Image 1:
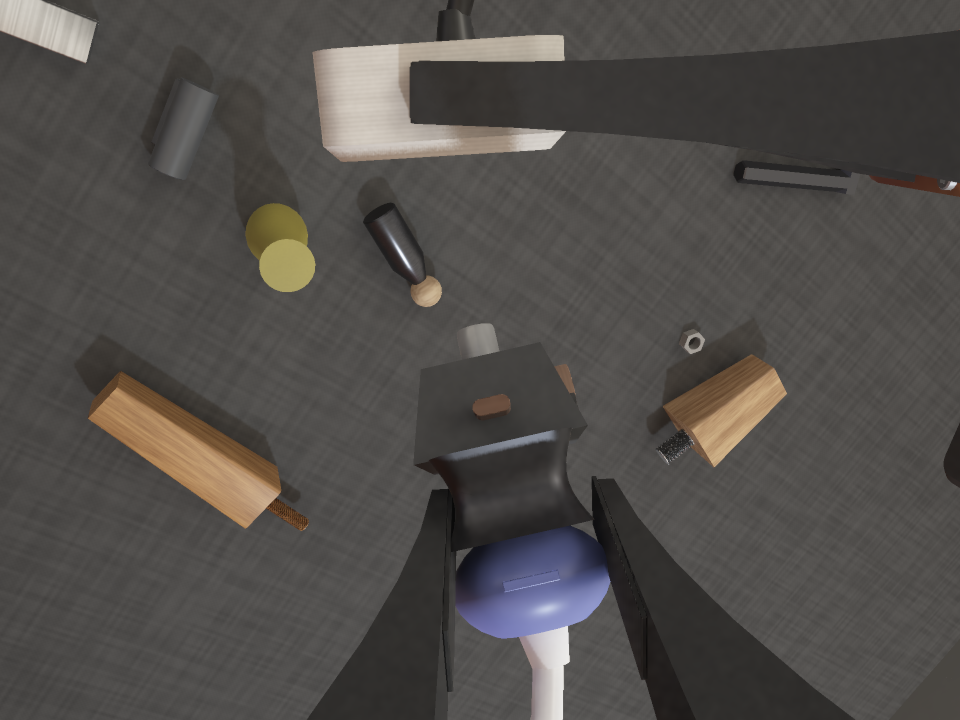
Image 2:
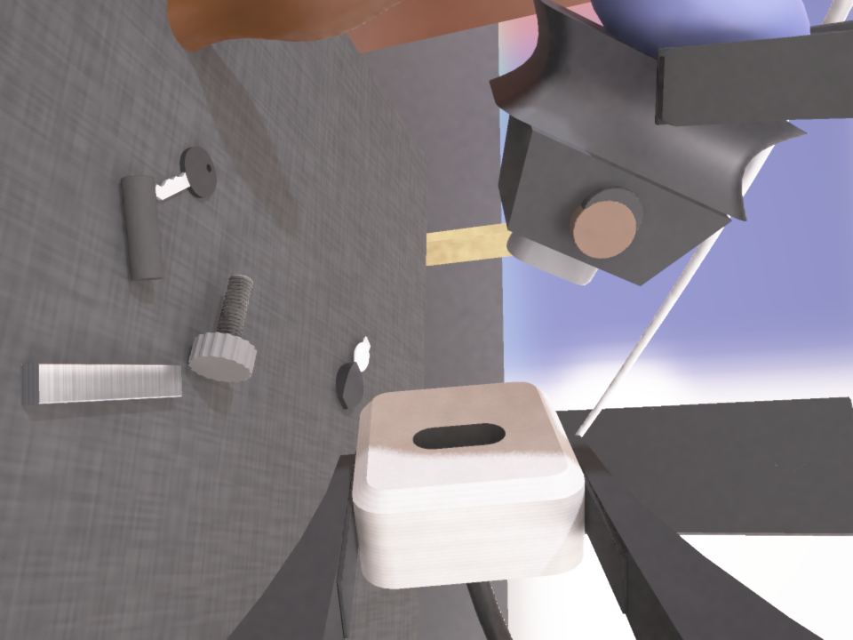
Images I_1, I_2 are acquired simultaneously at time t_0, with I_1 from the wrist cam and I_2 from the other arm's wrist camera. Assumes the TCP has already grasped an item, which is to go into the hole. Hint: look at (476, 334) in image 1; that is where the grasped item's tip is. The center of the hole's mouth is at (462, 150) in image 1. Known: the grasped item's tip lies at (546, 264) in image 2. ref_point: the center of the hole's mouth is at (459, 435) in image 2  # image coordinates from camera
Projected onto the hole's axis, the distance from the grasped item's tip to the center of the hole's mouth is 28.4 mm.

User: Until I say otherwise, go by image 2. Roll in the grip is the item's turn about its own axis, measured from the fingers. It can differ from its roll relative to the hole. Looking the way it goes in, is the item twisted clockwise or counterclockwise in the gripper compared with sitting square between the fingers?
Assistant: It's twisted counterclockwise in the gripper.

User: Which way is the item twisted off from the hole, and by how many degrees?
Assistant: Clockwise, 2°

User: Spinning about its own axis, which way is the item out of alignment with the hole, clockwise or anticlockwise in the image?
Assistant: It's out clockwise.

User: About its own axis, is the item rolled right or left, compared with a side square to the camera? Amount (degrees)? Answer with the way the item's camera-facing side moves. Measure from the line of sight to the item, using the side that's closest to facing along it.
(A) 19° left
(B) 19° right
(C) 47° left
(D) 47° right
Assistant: B

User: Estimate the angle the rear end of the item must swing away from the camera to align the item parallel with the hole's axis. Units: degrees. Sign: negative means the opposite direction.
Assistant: 7

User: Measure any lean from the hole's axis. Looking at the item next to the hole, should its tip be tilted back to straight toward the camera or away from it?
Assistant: Its tip should be tilted back toward the camera.

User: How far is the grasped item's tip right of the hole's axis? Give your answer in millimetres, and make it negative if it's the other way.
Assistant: 14.9

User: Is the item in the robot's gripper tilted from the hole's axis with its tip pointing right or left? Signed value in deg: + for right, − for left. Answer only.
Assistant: -28
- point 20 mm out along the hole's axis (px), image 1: (470, 267)
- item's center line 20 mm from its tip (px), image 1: (503, 455)
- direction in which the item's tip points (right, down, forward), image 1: [-0.22, -0.96, 0.19]
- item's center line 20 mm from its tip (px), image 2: (615, 145)
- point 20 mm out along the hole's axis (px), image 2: (451, 323)
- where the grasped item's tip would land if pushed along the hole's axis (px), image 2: (549, 430)
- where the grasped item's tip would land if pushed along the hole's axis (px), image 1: (464, 154)

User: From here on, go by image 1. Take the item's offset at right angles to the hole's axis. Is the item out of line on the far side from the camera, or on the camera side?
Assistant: On the camera side, 14.9 mm.

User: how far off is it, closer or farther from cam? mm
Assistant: closer, 14.9 mm
